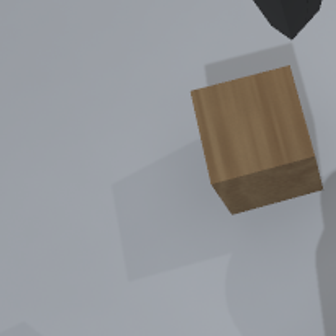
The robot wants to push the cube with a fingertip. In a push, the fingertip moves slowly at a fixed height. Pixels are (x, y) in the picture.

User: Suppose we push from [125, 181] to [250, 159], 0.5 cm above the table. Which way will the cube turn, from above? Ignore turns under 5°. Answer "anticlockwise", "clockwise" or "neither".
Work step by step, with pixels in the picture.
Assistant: In the picture, it goes mostly right.
The center of mass is at [259, 142]. Projected to the push's height, it's at [265, 156].
The push's line passes through the center of mass.
Pushing right, through the center of mass, slides it with almost no turn.
Answer: neither
